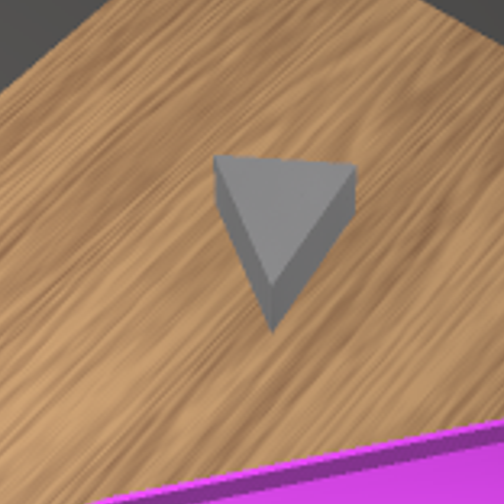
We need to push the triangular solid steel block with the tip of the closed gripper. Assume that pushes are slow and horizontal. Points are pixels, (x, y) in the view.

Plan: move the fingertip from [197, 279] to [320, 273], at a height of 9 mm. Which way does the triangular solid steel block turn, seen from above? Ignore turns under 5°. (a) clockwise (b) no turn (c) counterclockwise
c
